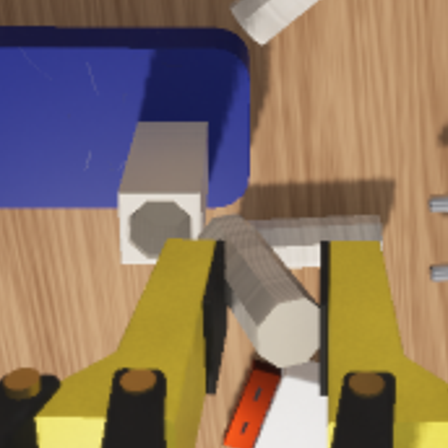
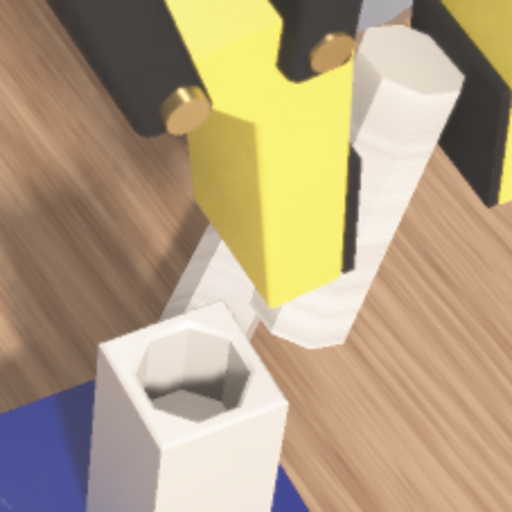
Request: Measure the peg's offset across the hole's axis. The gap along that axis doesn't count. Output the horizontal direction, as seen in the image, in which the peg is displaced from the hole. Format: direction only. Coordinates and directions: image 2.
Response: right

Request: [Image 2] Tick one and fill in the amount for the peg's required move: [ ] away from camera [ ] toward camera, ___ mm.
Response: Toward camera, 6.8 mm

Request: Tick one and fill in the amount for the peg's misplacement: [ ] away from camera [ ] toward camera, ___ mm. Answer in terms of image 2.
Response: Away from camera, 6.8 mm

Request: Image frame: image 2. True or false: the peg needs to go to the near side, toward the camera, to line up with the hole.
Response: True

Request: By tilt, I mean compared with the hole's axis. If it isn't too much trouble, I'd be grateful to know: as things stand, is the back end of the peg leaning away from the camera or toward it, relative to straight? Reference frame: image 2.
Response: Away

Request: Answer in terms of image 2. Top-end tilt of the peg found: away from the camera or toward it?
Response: The top end is tilted 15° away from the camera.

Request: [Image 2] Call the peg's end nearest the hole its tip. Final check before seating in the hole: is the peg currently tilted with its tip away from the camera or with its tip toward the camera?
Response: It is tilted with its tip 15° toward the camera.

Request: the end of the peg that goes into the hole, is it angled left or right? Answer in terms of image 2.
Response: left

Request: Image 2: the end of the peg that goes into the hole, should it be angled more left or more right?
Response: right

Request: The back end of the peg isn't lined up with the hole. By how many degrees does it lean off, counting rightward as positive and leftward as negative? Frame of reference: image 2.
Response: +12°
